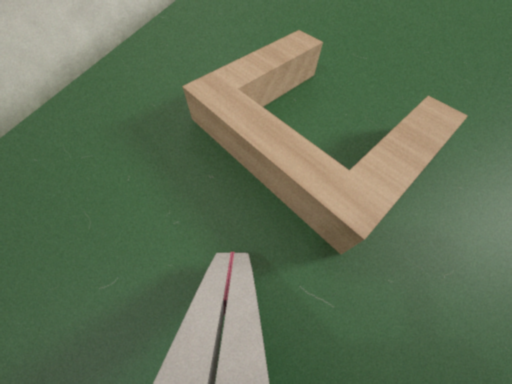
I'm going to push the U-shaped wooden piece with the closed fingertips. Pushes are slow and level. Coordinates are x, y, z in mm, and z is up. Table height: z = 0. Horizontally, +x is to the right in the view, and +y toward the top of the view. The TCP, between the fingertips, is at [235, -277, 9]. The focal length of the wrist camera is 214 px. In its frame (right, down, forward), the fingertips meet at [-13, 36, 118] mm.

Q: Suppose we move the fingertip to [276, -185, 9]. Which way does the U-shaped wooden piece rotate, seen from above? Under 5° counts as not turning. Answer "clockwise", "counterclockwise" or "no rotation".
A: no rotation

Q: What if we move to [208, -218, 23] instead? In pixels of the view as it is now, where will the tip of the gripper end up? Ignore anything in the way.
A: [193, 156]
